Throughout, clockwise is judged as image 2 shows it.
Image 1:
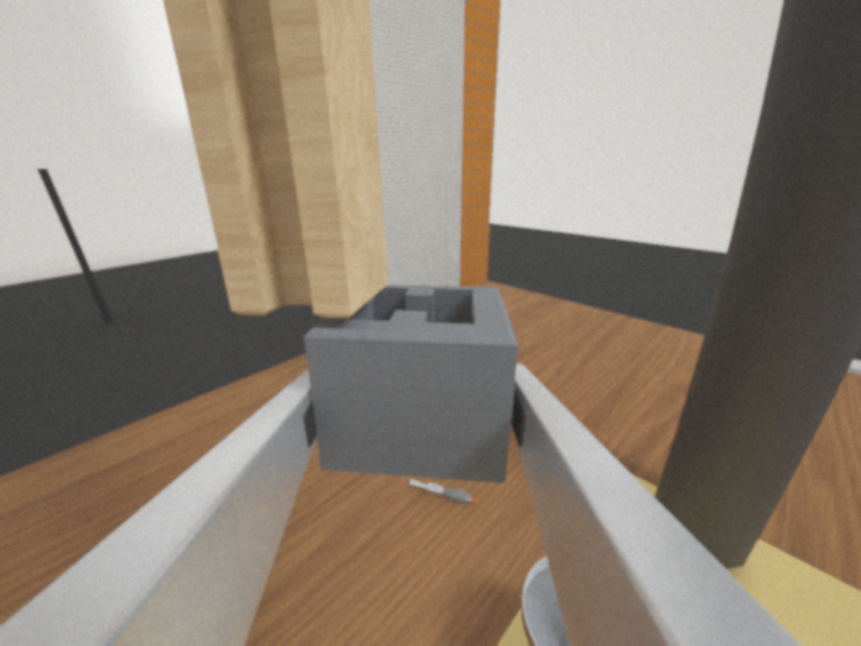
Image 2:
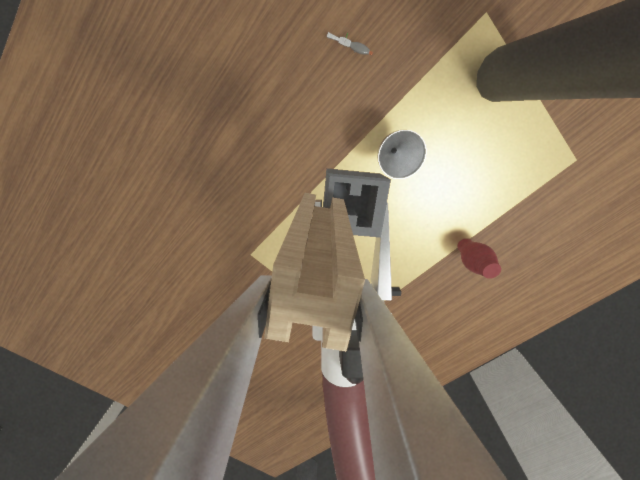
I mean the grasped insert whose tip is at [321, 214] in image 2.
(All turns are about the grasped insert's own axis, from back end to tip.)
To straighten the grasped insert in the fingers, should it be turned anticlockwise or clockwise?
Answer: Anticlockwise

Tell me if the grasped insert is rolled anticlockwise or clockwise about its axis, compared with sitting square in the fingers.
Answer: Clockwise
